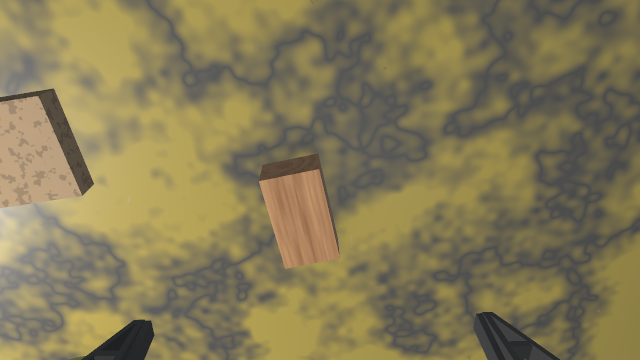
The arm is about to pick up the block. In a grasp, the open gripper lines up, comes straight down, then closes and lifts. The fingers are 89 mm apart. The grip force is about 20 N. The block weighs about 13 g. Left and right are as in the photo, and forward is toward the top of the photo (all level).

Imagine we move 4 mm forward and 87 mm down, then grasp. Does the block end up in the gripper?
Yes

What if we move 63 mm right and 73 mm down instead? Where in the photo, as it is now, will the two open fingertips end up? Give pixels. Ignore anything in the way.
(356, 198) and (562, 195)

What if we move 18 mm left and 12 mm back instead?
(98, 358) and (407, 351)
